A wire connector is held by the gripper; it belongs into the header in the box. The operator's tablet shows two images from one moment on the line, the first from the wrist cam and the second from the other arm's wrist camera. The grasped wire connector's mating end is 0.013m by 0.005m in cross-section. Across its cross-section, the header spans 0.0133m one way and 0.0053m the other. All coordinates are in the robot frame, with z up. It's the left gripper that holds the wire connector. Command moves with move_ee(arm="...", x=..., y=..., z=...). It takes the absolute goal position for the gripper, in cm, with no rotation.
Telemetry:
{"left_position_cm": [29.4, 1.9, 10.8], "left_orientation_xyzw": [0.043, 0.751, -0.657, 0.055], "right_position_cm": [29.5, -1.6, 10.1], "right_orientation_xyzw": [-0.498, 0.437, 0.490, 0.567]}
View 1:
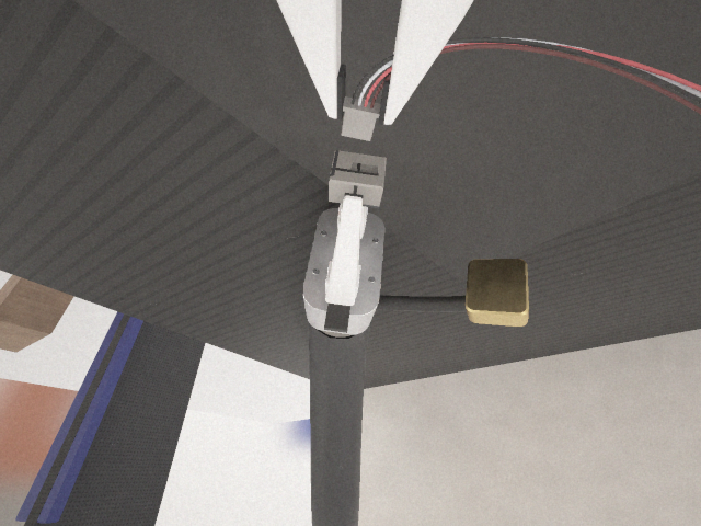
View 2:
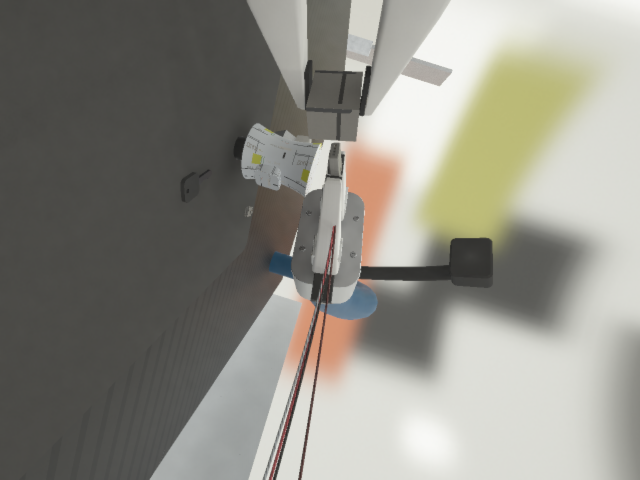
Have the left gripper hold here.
move_ee(arm="left", x=29.4, y=1.9, z=10.8)
